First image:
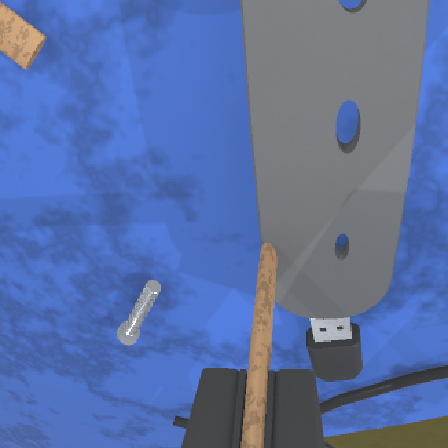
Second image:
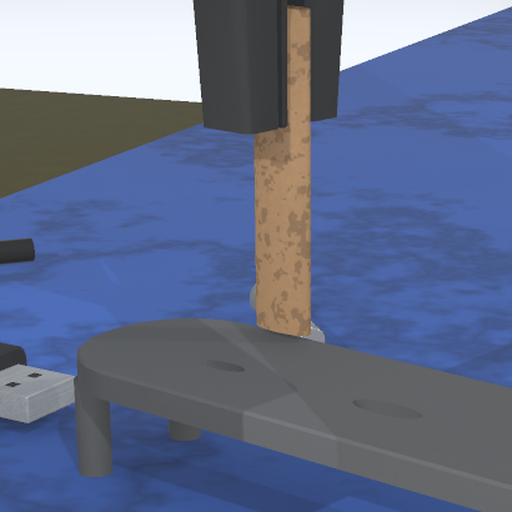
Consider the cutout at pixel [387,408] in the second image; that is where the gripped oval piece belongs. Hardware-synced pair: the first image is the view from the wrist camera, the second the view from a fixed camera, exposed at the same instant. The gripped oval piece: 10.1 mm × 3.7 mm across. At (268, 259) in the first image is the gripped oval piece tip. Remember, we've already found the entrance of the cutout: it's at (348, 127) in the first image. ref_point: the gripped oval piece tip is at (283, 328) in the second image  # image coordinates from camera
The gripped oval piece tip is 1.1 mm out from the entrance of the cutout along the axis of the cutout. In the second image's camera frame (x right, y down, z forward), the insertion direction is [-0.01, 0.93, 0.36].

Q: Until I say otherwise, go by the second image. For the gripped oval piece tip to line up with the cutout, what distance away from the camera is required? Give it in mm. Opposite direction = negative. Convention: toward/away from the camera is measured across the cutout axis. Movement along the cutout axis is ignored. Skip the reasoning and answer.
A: -32.1

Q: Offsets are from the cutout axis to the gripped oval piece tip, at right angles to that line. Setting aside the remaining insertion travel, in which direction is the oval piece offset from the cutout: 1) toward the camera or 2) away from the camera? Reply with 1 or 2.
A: 2

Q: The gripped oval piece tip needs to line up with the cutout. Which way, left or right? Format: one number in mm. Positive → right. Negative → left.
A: 14.5

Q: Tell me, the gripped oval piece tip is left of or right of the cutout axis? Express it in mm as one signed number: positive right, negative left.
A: -14.5

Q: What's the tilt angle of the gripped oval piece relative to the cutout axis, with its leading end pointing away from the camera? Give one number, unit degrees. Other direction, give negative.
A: 0

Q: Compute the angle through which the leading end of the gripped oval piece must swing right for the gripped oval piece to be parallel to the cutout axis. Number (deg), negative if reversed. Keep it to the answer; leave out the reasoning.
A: 0
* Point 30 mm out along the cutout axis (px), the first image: (366, 231)
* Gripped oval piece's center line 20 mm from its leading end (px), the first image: (262, 331)
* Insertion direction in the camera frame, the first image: [0.00, -0.70, 0.71]
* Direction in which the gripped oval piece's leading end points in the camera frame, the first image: [0.00, -0.70, 0.71]
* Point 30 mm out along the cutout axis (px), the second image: (390, 181)
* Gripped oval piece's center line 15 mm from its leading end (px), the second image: (282, 229)
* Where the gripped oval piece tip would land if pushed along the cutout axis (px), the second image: (283, 335)
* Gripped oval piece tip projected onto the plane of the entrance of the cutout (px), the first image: (268, 256)
